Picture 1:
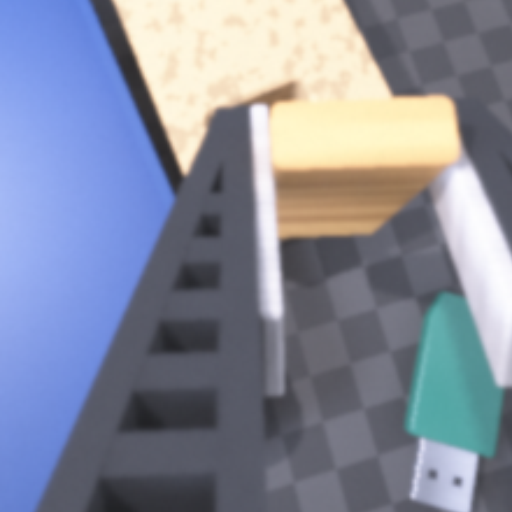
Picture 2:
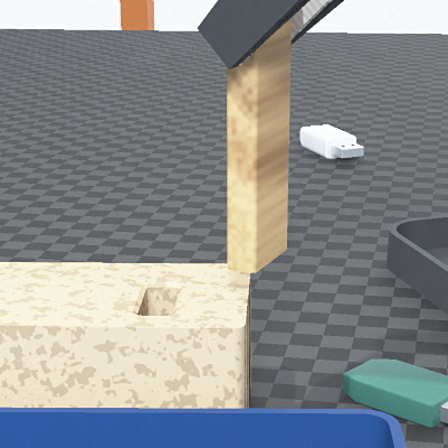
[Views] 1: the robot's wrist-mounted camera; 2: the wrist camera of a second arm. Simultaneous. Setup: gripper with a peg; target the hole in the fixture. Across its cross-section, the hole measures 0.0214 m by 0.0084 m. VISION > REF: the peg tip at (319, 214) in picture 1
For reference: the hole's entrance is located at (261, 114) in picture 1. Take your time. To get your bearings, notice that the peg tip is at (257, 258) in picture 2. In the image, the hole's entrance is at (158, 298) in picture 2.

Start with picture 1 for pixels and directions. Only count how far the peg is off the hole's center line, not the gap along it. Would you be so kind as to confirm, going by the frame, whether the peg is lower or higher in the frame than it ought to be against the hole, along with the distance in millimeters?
Lower, 21.6 mm

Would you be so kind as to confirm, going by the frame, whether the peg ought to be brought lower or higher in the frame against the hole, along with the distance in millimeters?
Higher, 21.6 mm

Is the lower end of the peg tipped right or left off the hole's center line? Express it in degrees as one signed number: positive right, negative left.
0

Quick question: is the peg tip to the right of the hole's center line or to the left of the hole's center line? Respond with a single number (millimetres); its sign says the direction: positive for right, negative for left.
10.8

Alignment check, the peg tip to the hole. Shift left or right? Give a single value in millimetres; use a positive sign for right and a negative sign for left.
-10.8

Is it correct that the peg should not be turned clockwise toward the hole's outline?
Yes

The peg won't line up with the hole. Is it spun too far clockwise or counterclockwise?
It's spun 22° too far clockwise.
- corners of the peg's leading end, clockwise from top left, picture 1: (263, 196), (372, 192), (376, 233), (265, 237)
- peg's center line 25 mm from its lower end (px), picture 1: (331, 193)
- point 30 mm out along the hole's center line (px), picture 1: (262, 70)
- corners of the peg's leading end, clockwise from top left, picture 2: (225, 269), (260, 244), (288, 248), (255, 273)
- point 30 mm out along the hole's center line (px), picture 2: (154, 175)
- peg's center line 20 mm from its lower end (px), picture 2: (258, 175)
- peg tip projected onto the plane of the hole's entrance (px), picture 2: (257, 297)
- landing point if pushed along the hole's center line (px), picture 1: (316, 221)

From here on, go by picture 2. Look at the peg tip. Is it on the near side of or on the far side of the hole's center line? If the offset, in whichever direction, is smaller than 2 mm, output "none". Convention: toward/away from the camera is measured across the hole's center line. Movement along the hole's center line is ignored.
none
